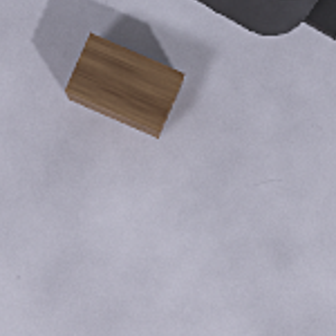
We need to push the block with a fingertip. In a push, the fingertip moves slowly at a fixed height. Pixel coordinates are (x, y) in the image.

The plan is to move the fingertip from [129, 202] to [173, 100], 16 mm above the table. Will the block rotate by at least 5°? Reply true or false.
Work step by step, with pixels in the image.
In the image, it goes mostly up.
The center of mass is at [125, 86].
The push's line passes right of the center of mass.
Pushing up, right of the center of mass, turns it counterclockwise.
Answer: true
